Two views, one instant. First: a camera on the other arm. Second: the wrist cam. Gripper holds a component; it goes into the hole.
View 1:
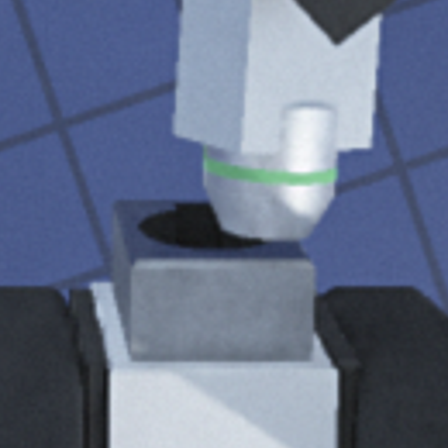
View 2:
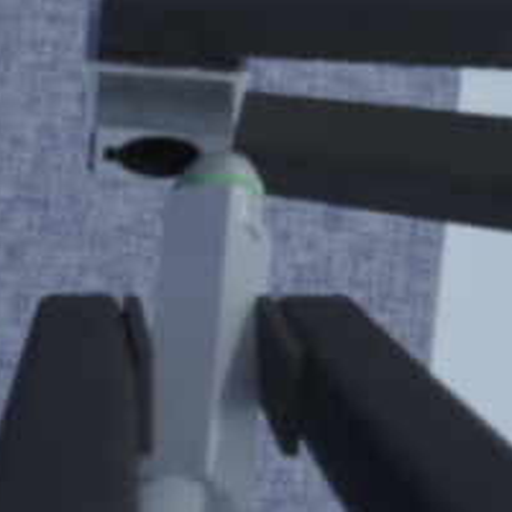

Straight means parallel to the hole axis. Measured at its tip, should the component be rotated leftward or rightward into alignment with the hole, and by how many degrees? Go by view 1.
Rightward, 2.5°
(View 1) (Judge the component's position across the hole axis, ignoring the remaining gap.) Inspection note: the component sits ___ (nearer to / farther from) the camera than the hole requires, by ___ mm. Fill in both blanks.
Nearer to, 6.5 mm
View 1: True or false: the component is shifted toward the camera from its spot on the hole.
True
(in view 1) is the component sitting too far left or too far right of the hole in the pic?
too far right
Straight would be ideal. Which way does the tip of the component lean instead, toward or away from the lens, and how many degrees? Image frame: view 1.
Toward the lens, 5.6°
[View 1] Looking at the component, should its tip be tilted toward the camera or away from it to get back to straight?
away
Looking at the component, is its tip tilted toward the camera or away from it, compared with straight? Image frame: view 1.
toward
